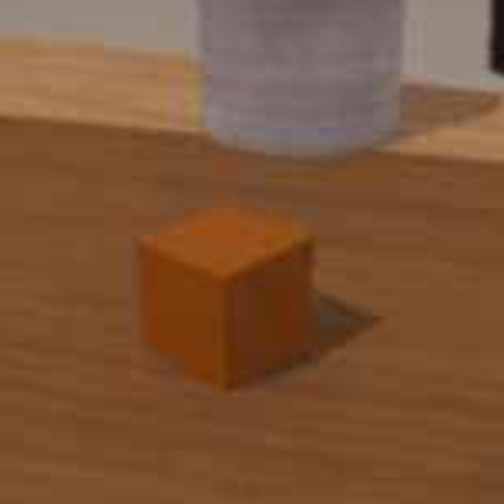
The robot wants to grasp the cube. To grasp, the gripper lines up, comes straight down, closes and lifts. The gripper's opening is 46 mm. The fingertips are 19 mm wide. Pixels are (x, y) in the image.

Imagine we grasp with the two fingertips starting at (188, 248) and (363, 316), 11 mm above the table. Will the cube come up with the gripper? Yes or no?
Yes
